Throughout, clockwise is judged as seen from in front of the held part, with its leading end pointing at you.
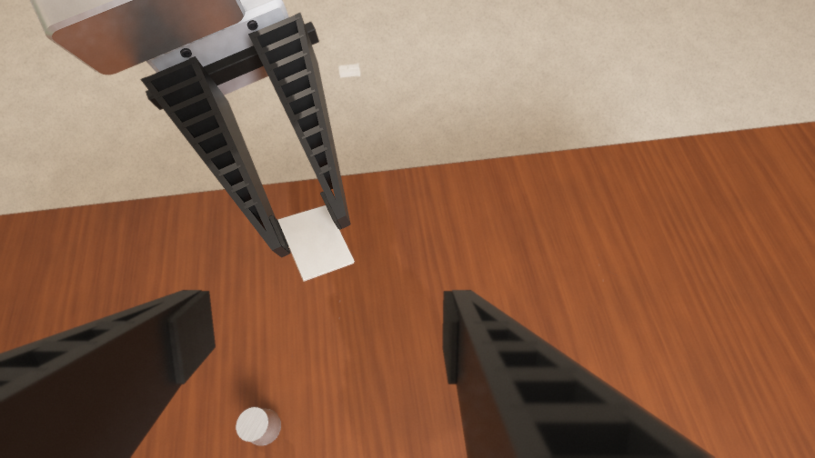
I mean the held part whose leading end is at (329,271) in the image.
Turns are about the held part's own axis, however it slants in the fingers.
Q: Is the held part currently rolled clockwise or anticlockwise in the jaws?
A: clockwise
